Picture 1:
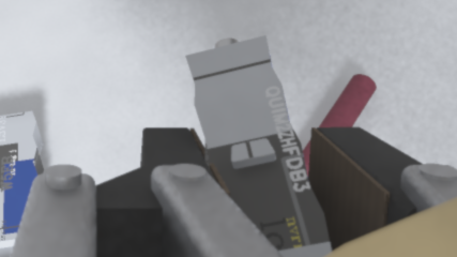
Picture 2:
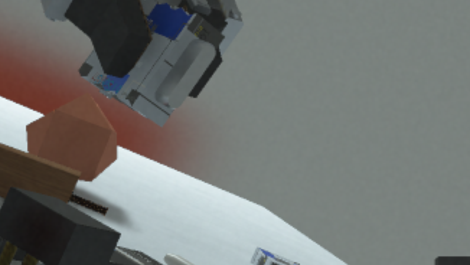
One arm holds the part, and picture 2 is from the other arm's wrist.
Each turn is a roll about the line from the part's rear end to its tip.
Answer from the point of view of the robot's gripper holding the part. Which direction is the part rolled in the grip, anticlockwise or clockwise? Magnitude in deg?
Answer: anticlockwise, 19°
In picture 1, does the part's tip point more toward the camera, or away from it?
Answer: away
